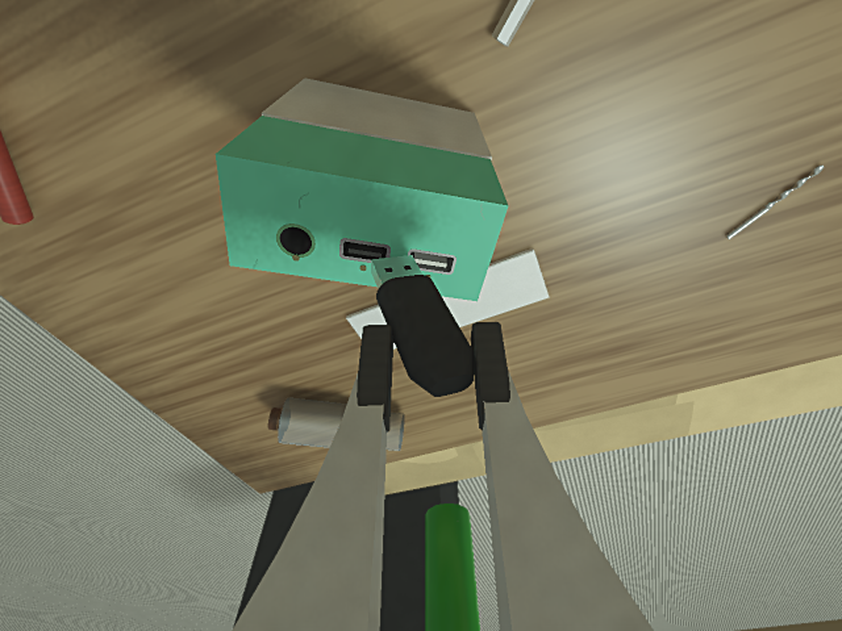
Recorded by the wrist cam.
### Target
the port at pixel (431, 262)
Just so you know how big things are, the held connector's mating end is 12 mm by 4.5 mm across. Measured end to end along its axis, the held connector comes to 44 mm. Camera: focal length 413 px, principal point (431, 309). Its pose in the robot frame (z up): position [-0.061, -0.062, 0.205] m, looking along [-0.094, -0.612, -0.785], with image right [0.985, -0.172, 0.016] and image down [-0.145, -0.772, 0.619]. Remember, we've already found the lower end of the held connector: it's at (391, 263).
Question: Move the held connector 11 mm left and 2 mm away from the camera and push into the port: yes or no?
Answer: No. That move goes the wrong way. Tilt the held connector's back end 20° left and 5° toward the camera, pivoting on its leading end. Twist it 4° clockwise, as seen from its back end. Shift the held connector 11 mm right and 2 mm away from the camera. Then guide it straight in.

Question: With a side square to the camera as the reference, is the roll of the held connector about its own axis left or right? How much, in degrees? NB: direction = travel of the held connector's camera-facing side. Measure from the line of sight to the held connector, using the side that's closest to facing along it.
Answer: 25° right

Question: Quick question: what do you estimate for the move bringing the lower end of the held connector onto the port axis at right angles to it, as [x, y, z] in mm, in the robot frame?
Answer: [10.7, -4.3, 0.0]

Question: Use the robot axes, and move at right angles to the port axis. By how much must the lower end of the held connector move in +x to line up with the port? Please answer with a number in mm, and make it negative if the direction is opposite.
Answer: 11

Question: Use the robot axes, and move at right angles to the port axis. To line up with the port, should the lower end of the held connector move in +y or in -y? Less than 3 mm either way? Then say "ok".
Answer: -y

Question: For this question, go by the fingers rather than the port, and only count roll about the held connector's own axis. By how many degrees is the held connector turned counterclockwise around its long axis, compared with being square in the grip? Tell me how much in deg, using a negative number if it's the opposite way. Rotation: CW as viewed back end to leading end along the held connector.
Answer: -9

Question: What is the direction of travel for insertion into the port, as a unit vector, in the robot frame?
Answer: [0.00, 0.00, -1.00]
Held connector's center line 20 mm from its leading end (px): (414, 310)
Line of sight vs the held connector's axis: 41°
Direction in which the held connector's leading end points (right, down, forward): [-0.36, -0.66, 0.66]
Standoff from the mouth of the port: 4 mm
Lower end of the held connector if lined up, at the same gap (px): (431, 270)
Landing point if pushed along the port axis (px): (392, 255)
